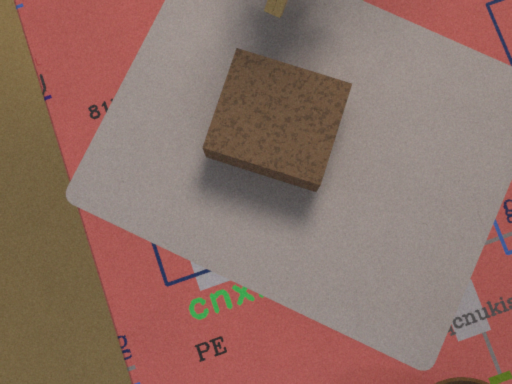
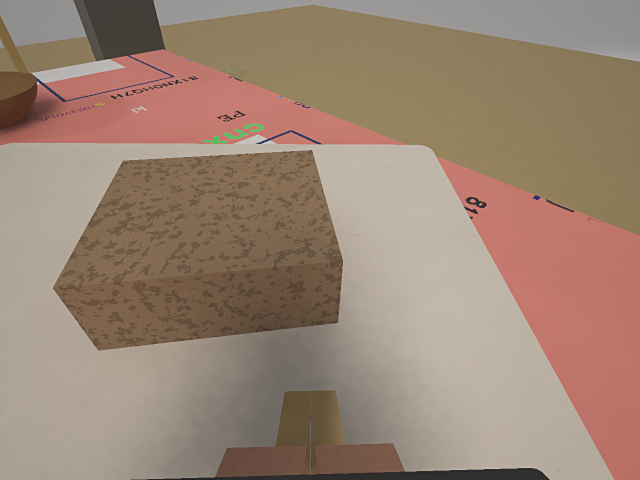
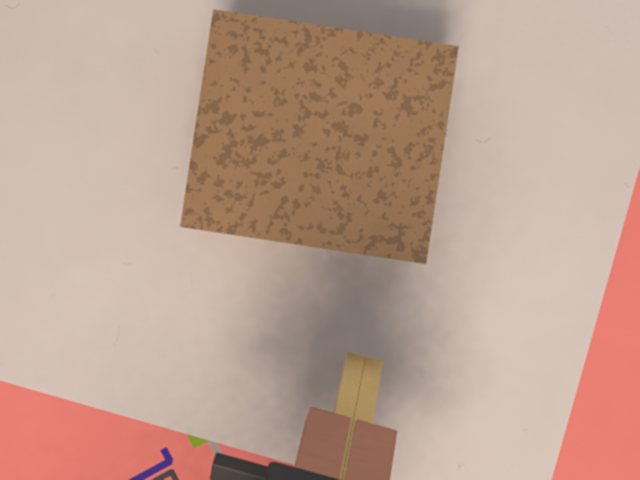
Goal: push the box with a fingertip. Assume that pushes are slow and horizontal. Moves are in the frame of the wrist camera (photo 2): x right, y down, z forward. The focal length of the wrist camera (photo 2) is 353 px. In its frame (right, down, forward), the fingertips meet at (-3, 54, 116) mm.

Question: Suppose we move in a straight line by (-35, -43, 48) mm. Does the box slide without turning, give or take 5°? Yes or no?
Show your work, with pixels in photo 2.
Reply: The push goes from (310, 405) to (236, 265).
In photo 2, it goes mostly up.
The center of mass is at (221, 235). Projected to the push's height, it's at (220, 228).
The push's line passes through the center of mass.
Pushing up, through the center of mass, slides it with almost no turn.
Answer: Yes

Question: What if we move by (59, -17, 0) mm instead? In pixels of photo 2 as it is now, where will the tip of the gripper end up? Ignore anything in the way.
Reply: (489, 353)

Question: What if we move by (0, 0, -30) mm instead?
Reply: (306, 462)

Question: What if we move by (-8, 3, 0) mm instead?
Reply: (287, 413)

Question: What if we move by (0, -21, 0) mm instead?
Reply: (310, 342)

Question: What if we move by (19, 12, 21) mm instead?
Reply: (361, 412)

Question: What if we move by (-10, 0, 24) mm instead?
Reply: (286, 377)

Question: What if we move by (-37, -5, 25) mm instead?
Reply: (219, 362)
